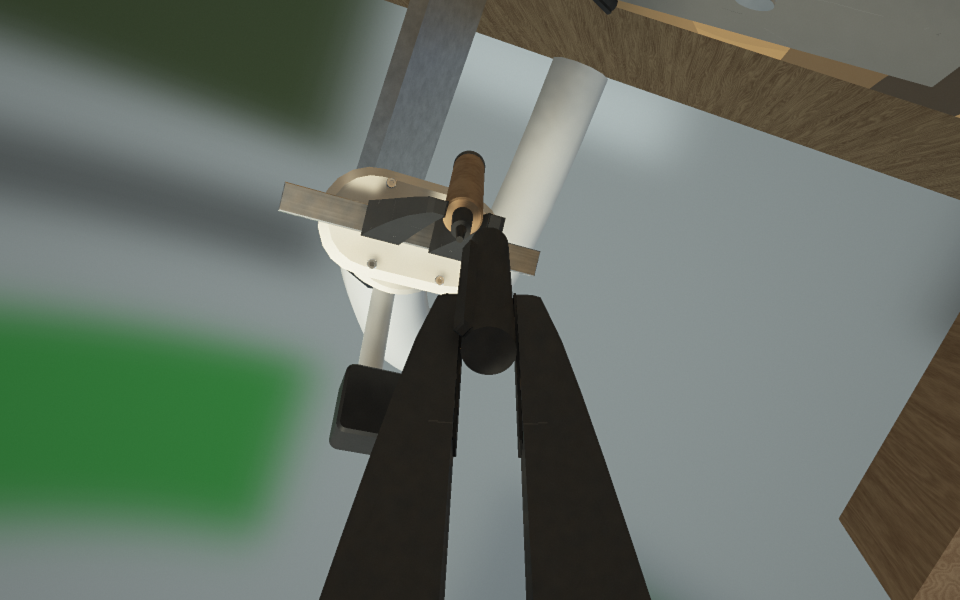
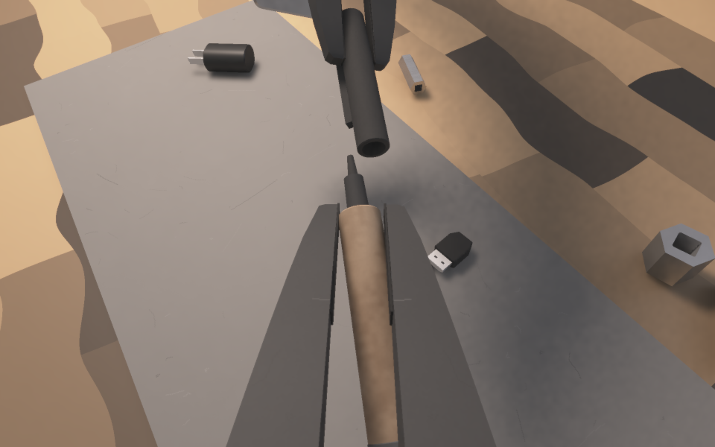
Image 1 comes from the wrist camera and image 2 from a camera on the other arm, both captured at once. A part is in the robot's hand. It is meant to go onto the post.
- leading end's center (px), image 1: (489,245)
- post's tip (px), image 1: (459,239)
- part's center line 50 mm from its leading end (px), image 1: (488,331)
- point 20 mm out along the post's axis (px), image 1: (455,267)
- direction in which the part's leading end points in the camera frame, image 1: [0.00, -0.44, 0.90]
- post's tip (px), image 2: (350,156)
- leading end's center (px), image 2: (373,148)
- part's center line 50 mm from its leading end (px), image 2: (352,35)
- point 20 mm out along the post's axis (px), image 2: (342,105)
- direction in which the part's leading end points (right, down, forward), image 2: [0.15, 0.90, -0.40]
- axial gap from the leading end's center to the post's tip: 3.4 mm
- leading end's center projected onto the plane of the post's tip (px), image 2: (375,157)
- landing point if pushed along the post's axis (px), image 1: (489,240)
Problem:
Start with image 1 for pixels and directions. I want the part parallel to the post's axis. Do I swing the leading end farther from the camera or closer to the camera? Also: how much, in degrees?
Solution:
closer, 1°
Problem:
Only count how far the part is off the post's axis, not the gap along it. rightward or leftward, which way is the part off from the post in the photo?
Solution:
rightward
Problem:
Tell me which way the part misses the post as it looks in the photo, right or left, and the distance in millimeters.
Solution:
Right, 8.4 millimeters
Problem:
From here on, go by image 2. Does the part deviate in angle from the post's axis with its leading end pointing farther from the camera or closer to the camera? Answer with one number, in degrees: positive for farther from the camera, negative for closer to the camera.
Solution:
-1
